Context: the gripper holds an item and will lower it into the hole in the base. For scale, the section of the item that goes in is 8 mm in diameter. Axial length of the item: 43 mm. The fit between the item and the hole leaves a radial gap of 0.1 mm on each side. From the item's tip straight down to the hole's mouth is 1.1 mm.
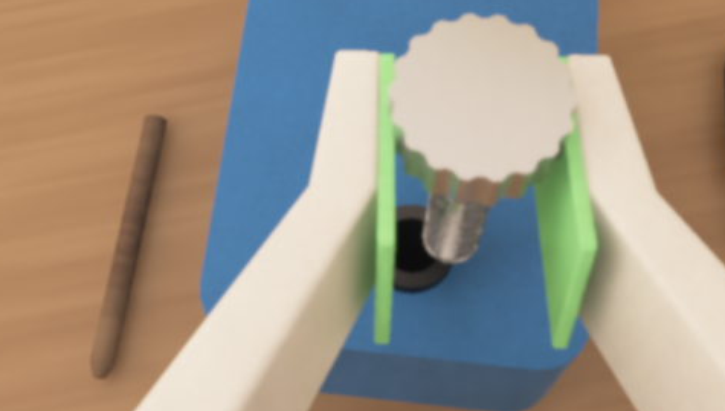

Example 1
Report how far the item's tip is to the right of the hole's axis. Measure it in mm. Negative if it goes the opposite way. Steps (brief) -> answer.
Lower end at (451, 237), hole at (411, 245)
Gap along the axis ≈ 1.1 mm
Pushed straight in, it lands at (450, 239)
Its miss has a component of 37.4 px right
Scale that way ≈ 7.13 px/mm
Offset = 37.4 / 7.13 = 5.2 mm
So: 5.2

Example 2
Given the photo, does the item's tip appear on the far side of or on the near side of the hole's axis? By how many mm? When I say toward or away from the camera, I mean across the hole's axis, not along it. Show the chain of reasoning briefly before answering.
Lower end at (451, 237), hole at (411, 245)
Gap along the axis ≈ 1.1 mm
Pushed straight in, it lands at (450, 239)
Its miss has a component of 12.7 px to the far side
Scale that way ≈ 6.67 px/mm
Offset = 12.7 / 6.67 = 1.9 mm
So: far side, 1.9 mm

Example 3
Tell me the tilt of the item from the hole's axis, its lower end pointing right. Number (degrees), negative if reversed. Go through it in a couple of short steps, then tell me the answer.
Lower end at (451, 237)
30 mm back along its center line: (471, 147)
If it were straight, that would be at (472, 146)
The difference has a component of 1.7 px left
At about 8.9 px/mm, that's 1.7 / 8.9 = 0.2 mm
Its upper end leans asin(0.2 / 30) = 0° that way
So: 0

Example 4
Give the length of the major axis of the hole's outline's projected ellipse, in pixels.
59 px

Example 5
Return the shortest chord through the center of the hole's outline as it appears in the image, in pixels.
55 px

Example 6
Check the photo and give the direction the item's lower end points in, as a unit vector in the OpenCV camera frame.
[0.03, 0.37, 0.93]

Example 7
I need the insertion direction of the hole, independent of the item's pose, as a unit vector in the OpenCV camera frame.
[0.02, 0.38, 0.93]

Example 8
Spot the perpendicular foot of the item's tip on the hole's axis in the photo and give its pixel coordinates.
(411, 242)
